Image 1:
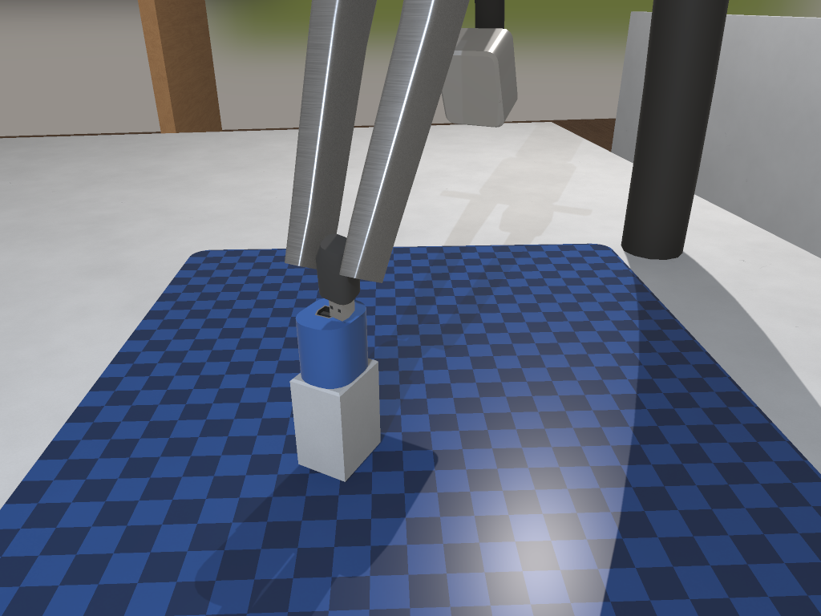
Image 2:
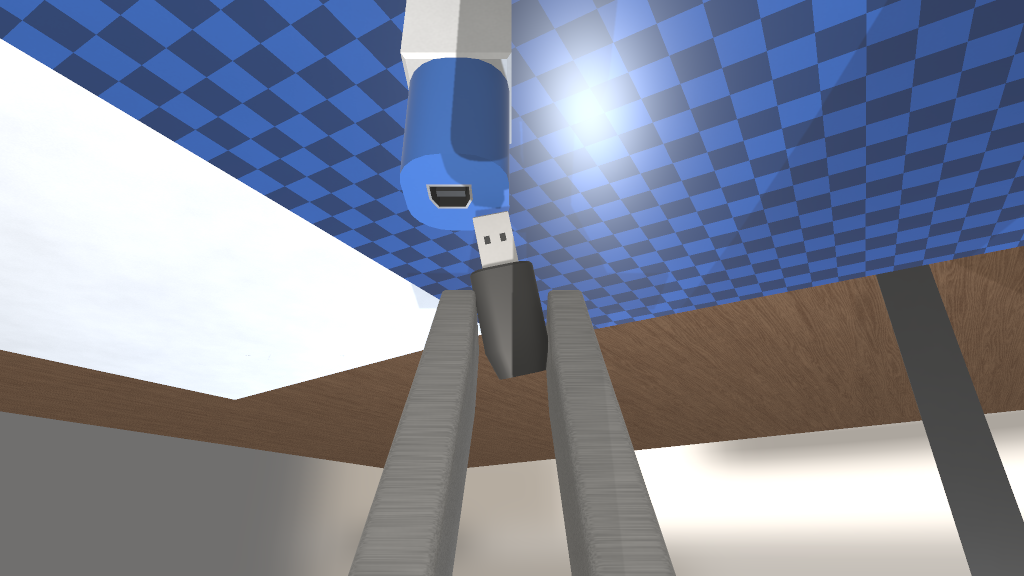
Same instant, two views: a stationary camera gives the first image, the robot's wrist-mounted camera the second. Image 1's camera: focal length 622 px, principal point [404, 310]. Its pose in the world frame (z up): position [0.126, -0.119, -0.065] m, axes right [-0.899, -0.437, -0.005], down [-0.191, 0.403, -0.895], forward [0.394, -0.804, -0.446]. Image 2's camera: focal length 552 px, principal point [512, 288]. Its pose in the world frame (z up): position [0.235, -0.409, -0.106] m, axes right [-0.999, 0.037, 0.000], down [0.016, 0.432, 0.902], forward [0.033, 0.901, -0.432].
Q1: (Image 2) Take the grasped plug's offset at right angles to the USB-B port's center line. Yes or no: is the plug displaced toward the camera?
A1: No

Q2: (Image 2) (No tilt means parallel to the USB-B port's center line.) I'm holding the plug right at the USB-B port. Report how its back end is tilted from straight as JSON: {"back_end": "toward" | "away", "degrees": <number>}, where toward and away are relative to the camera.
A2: {"back_end": "away", "degrees": 17.2}

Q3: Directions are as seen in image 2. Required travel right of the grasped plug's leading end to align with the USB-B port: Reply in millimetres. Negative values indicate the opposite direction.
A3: -9

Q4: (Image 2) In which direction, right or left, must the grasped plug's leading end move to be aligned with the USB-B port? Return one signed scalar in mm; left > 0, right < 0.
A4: 9

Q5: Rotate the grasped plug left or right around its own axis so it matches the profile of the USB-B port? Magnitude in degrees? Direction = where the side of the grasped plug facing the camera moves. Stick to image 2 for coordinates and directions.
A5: 0.0°

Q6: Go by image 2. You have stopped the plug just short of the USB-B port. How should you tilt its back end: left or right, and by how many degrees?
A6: Left, 13.2°

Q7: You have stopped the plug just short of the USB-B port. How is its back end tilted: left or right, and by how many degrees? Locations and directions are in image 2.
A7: Right, 13.2°
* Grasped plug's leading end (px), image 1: [341, 312]
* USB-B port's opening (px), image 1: [328, 312]
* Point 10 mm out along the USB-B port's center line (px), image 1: [326, 289]
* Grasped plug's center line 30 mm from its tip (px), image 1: [337, 256]
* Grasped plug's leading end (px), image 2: [490, 218]
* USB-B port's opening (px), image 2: [450, 196]
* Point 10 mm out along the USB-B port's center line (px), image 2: [448, 235]
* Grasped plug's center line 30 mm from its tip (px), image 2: [516, 347]
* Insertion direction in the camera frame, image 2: [0.00, -0.90, 0.43]
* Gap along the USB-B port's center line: 3 mm
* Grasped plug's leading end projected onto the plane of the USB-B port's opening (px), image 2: [490, 205]
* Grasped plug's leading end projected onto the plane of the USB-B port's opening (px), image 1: [341, 320]
